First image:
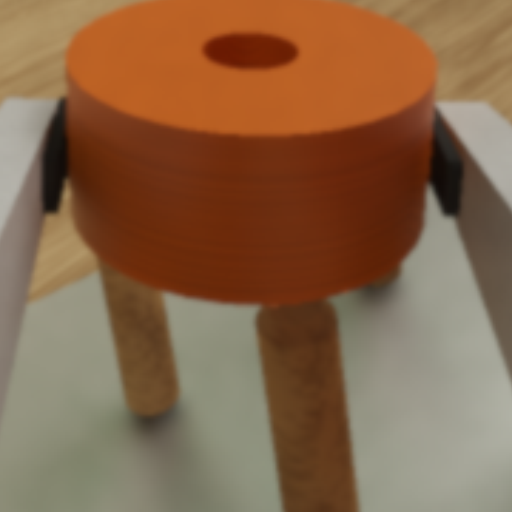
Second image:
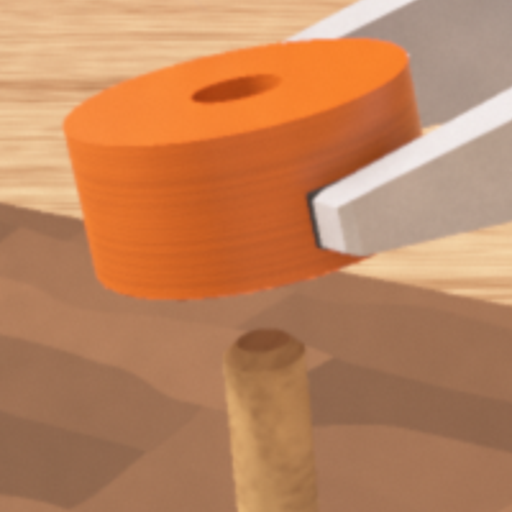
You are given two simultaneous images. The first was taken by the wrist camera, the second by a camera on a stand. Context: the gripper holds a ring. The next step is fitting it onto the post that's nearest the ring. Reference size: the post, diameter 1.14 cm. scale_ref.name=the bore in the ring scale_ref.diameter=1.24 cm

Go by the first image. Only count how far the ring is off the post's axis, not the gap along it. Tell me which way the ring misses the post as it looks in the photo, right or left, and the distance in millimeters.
Left, 4.4 millimeters
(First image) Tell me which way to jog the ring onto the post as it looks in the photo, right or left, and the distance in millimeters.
Right, 4.4 millimeters
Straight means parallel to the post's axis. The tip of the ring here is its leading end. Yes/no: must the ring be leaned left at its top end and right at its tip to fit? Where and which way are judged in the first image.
yes
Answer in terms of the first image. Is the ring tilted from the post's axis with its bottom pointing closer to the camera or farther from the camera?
Closer
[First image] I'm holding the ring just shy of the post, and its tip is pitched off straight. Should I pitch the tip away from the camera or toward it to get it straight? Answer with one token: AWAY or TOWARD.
AWAY
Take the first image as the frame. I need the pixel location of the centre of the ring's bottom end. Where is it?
(246, 197)
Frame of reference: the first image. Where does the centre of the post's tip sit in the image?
(294, 306)
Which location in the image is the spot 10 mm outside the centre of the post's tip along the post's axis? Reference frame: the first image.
(286, 244)
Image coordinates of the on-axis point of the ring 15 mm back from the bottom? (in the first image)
(249, 93)
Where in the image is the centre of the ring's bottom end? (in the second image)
(267, 234)
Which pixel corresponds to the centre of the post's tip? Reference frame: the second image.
(263, 340)
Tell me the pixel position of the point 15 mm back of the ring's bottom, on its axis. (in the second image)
(245, 130)
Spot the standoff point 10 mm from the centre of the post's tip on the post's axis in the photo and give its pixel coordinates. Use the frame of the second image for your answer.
(257, 275)
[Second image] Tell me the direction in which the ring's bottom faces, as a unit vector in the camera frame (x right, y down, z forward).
[0.15, 0.96, 0.23]
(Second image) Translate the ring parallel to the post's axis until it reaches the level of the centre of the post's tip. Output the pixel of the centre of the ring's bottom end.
(277, 351)
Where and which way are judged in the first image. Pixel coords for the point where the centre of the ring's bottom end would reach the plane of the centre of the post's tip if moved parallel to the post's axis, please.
(262, 308)
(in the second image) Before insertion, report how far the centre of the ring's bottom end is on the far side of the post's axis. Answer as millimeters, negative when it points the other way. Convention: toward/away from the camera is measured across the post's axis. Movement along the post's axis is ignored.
-4.0
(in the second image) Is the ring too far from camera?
No
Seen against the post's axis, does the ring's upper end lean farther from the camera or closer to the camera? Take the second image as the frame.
Farther
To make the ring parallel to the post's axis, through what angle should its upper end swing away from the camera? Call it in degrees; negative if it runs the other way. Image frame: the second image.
-6
